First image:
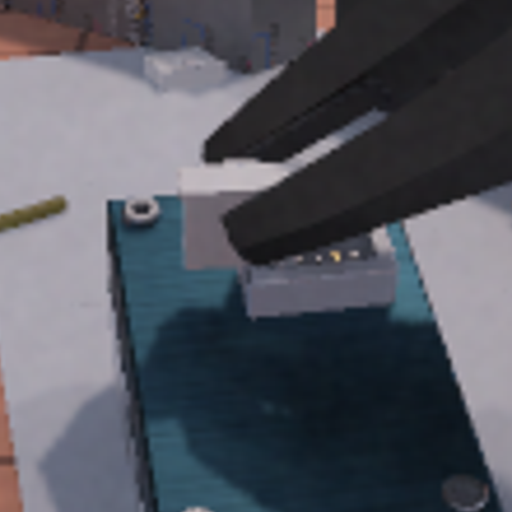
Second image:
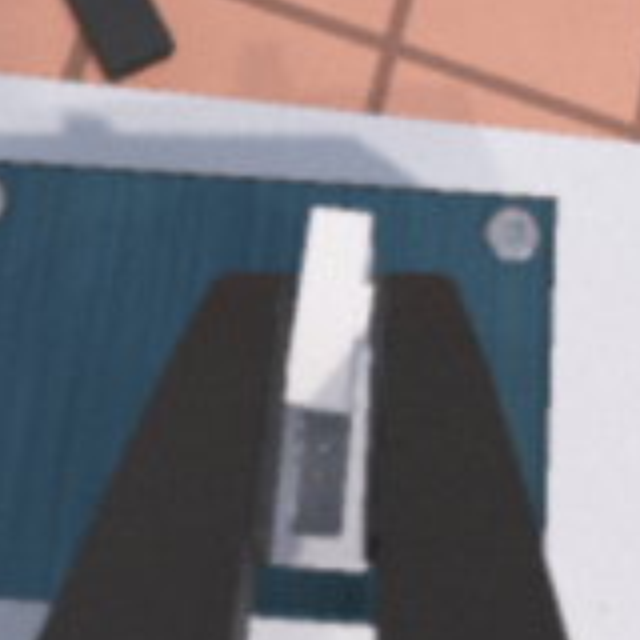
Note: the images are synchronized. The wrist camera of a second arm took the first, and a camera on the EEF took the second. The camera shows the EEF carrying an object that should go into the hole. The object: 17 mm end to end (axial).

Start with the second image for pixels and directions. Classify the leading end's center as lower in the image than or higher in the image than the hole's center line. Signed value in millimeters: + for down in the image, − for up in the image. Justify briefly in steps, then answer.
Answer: Leading end at (338, 329), hole at (322, 447)
Gap along the axis ≈ 0.1 mm
Pushed straight in, it lands at (338, 329)
Its miss has a component of 117.8 px up in the image
Scale that way ≈ 9.26 px/mm
Offset = 117.8 / 9.26 = 12.7 mm
Answer: -12.7
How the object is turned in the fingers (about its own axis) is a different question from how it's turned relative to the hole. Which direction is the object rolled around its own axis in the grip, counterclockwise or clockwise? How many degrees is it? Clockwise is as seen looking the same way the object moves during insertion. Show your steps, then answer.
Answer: Across its leading end, its midline runs from (314, 326) to (362, 332)
Square in the fingers, that would run from (314, 329) to (362, 329)
So it's rolled about 7° clockwise
Answer: Clockwise, 7 degrees
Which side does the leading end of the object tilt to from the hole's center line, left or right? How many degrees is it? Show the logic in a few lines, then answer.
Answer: Leading end at (338, 329)
10 mm back along its center line: (332, 315)
If it were straight, that would be at (332, 315)
The difference has a component of 0.0 px left
At about 9.4 px/mm, that's 0.0 / 9.4 = 0.0 mm
Its back end leans asin(0.0 / 10) = 0° that way
Answer: 0 degrees
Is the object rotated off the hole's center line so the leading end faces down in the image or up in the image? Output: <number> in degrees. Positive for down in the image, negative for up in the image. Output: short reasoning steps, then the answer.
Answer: Leading end at (338, 329)
10 mm back along its center line: (332, 315)
If it were straight, that would be at (332, 315)
The difference has a component of 0.0 px down in the image
At about 9.53 px/mm, that's 0.0 / 9.53 = 0.0 mm
Its back end leans asin(0.0 / 10) = 0° that way
Answer: 0
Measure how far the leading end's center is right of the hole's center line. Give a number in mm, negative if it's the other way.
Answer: 1.4
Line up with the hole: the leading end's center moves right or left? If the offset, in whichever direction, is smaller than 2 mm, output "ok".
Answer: ok
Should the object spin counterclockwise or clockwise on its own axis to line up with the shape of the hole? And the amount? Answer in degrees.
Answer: Counterclockwise, 3 degrees
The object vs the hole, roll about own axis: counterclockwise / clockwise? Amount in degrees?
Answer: Clockwise, 3 degrees
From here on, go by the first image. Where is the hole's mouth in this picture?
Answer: (318, 251)
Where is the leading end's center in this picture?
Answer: (239, 255)
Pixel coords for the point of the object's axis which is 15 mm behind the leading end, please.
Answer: (242, 186)
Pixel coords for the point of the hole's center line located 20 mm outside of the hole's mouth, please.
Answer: (326, 157)
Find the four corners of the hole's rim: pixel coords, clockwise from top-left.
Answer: (259, 243), (370, 232), (378, 258), (265, 269)
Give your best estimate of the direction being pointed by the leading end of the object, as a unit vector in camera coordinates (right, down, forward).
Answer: [-0.05, 0.74, 0.67]
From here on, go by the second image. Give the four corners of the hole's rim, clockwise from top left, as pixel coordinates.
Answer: (304, 359), (357, 362), (342, 539), (286, 535)
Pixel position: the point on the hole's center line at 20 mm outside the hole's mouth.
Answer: (307, 433)
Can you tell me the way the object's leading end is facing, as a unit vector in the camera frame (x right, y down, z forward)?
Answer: [0.00, 0.37, 0.93]
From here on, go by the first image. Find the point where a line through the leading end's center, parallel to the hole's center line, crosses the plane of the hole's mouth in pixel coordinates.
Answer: (239, 256)
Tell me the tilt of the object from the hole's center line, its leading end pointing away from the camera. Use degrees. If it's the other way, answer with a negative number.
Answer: 0
